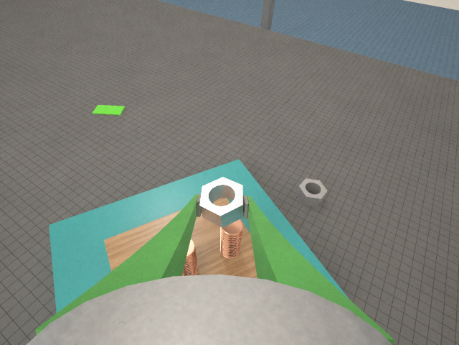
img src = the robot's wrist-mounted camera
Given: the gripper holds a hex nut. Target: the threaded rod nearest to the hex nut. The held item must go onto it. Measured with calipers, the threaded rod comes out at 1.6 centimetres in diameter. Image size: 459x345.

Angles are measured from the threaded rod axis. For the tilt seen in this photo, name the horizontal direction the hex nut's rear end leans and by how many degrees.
Left, 6°
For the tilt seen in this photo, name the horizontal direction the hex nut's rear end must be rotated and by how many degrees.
Right, 6°
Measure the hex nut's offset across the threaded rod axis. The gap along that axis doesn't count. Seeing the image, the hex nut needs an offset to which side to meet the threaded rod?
The right
